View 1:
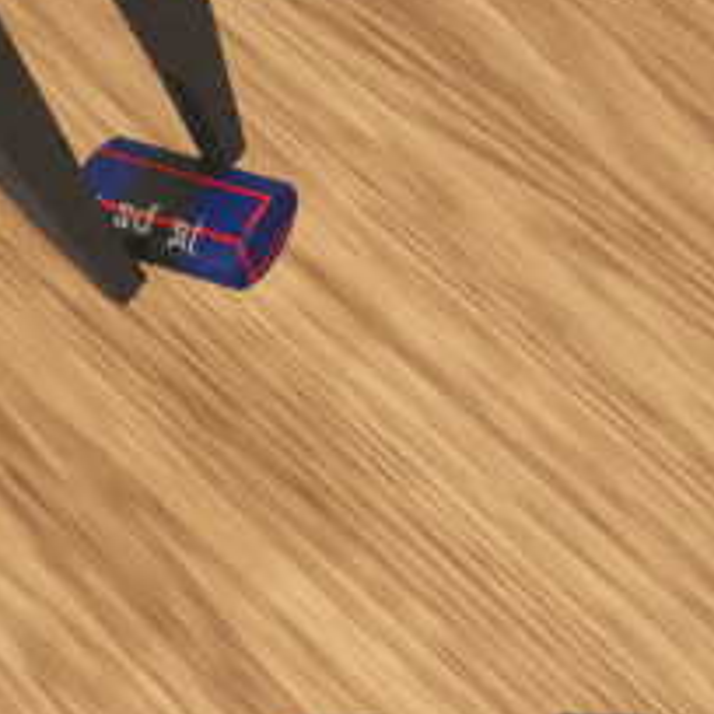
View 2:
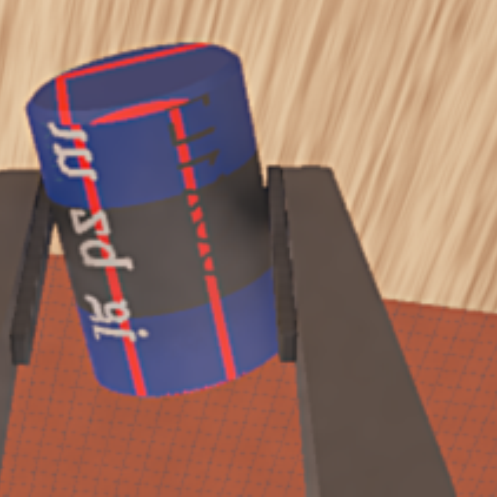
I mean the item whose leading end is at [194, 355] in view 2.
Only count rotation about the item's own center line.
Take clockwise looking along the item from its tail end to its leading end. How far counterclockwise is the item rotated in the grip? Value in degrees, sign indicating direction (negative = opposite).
9
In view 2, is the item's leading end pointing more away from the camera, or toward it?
Away
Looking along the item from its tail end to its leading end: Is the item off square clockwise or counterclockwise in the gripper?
Counterclockwise
